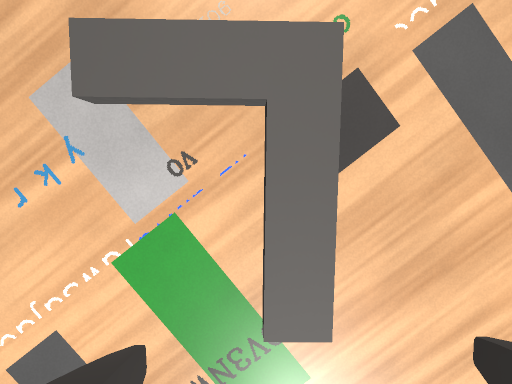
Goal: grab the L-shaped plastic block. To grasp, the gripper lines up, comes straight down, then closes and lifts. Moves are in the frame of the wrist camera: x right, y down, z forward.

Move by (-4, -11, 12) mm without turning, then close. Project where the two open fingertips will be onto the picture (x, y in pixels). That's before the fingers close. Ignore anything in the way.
(144, 306) and (436, 300)

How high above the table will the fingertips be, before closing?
10 mm

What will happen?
It's held firmly, and lifts cleanly.
